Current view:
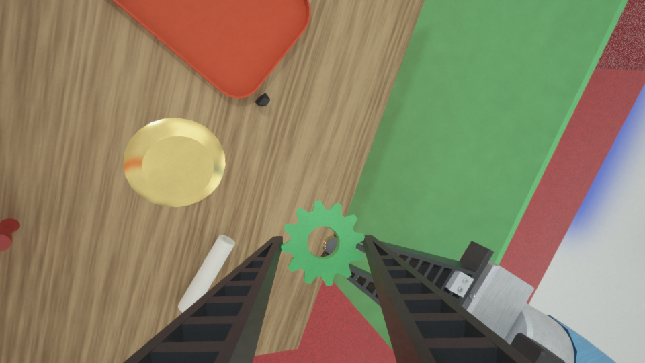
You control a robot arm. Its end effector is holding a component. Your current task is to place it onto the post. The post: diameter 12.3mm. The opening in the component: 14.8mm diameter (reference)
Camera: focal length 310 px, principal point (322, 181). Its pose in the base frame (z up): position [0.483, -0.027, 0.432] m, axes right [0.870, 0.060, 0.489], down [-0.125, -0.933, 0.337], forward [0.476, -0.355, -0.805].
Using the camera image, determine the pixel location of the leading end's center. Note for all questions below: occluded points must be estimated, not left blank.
(321, 241)
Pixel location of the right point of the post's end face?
(345, 247)
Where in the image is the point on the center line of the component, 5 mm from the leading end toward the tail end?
(322, 242)
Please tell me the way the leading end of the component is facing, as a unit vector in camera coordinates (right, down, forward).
[-0.09, 0.13, 0.99]
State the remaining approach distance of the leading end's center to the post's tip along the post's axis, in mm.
Can't tell exactly from nearly end-on: about 40 to 62 mm. A look from the side would help.
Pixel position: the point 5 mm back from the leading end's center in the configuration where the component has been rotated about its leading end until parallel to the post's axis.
(321, 241)
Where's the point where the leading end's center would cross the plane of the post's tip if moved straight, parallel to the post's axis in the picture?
(322, 241)
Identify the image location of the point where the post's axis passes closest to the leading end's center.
(340, 249)
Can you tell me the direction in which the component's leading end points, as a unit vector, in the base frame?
[0.38, -0.48, -0.79]
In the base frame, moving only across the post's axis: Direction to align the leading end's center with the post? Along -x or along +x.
+x
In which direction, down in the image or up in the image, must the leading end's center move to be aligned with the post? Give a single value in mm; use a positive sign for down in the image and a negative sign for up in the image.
+3.9
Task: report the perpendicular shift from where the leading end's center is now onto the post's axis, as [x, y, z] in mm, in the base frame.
[6.8, -2.8, 6.1]
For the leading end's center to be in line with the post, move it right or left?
Right
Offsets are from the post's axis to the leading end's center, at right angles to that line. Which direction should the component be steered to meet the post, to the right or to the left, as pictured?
It should be steered to the right.
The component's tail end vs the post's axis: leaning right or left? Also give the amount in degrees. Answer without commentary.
Right, 5 degrees
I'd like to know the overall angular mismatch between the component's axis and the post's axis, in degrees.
6 degrees
